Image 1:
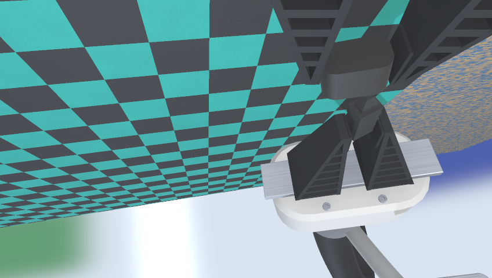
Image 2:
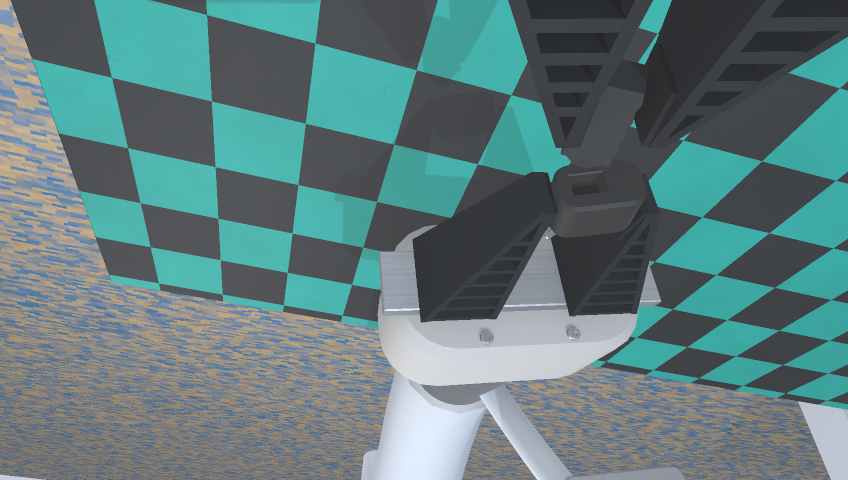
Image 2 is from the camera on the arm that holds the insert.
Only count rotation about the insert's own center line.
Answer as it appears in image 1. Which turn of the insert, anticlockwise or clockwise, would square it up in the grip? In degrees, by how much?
19.6° clockwise

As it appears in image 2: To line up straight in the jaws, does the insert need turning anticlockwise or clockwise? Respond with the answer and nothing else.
Anticlockwise

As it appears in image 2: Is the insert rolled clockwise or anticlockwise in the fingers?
Clockwise

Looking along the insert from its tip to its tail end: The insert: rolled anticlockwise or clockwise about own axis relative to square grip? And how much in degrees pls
19.6° anticlockwise
